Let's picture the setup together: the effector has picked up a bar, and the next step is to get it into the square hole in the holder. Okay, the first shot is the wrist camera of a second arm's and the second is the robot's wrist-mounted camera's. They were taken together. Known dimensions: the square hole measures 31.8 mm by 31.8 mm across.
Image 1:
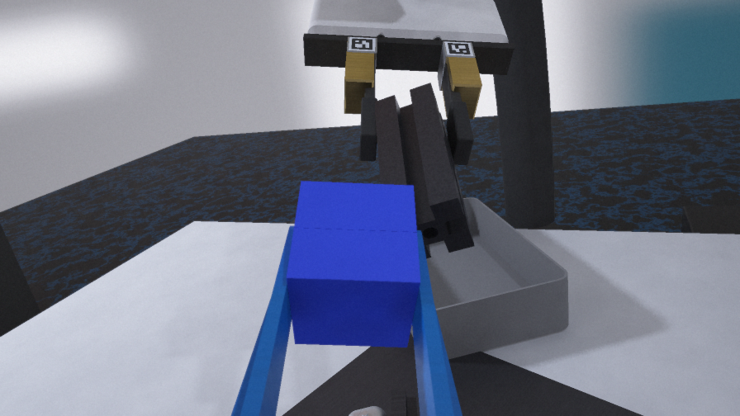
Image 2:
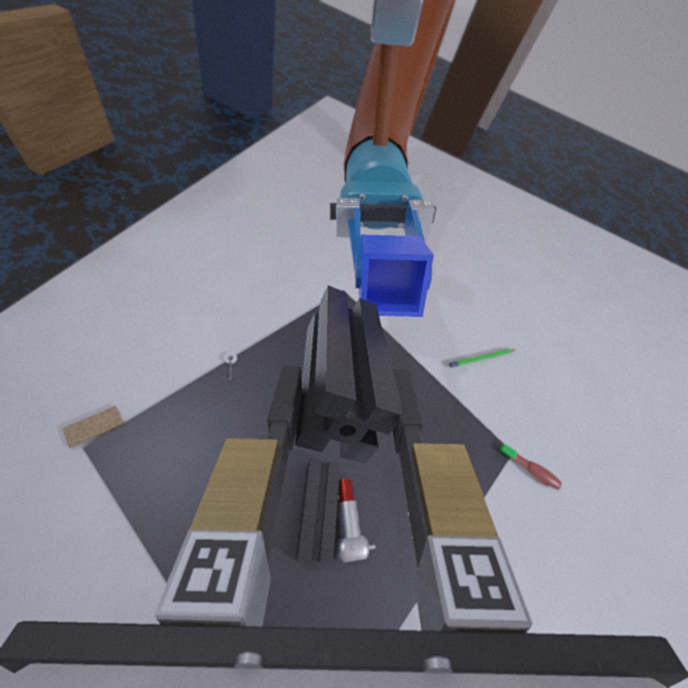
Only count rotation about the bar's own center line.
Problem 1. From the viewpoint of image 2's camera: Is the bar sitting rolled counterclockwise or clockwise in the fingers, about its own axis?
clockwise

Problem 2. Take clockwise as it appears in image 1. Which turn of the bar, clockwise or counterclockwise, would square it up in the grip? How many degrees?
clockwise, 23 deg

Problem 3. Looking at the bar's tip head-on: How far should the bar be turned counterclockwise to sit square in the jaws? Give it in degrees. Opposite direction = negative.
-23

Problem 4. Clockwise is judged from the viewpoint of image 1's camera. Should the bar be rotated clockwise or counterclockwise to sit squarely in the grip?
clockwise
